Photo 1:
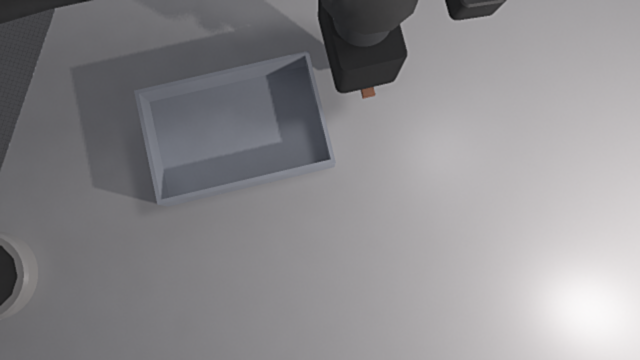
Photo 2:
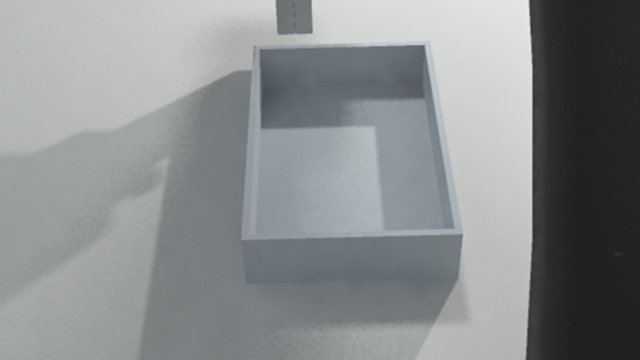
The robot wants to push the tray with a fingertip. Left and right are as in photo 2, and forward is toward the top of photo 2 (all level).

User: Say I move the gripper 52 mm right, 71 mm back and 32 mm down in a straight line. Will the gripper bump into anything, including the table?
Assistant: Yes.
